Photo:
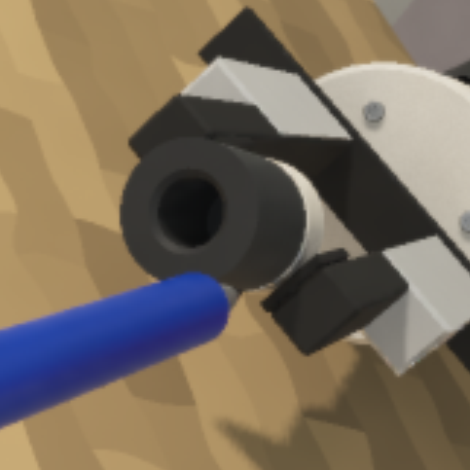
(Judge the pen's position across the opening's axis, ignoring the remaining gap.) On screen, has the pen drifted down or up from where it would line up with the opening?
Down
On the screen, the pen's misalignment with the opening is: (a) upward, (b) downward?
(b) downward
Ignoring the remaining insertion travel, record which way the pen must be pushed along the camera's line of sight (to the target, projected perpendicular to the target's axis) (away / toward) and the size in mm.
Away, 12.8 mm
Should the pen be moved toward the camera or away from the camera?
away from the camera
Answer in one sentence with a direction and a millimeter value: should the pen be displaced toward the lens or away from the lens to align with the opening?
It should be displaced 12.8 mm away from the lens.
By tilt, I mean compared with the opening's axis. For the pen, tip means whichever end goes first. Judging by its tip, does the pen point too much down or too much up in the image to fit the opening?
up
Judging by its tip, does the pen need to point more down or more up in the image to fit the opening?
down
